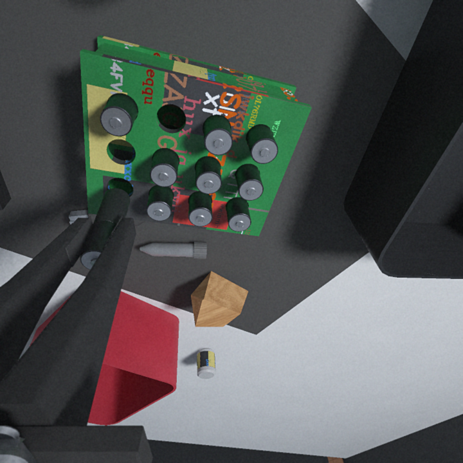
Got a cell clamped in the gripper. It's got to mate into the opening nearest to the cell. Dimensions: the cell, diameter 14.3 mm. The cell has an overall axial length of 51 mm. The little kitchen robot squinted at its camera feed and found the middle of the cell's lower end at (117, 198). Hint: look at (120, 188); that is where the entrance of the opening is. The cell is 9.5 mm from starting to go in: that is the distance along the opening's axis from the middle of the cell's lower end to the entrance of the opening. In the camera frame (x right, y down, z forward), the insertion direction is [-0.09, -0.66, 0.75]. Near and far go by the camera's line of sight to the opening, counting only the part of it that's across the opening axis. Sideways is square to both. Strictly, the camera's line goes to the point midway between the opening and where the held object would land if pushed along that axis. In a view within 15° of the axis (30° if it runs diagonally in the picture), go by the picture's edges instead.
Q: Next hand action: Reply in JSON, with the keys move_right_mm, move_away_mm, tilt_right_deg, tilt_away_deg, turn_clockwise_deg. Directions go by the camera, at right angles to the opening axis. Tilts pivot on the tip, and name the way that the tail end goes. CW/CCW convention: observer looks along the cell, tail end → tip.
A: {"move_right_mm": -0.1, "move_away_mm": -0.2, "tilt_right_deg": 0, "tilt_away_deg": 0, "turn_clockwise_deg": 0}

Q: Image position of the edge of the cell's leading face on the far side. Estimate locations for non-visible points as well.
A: (114, 207)

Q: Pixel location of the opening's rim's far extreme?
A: (117, 198)

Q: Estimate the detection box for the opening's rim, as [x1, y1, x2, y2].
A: [106, 177, 133, 199]

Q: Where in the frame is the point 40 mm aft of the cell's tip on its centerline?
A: (101, 246)

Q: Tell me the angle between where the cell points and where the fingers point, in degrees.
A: 10°

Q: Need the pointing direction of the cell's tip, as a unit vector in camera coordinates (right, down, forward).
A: [-0.09, -0.66, 0.75]

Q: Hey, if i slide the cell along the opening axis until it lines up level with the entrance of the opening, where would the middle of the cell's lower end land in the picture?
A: (120, 189)

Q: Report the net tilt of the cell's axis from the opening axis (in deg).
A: 0°
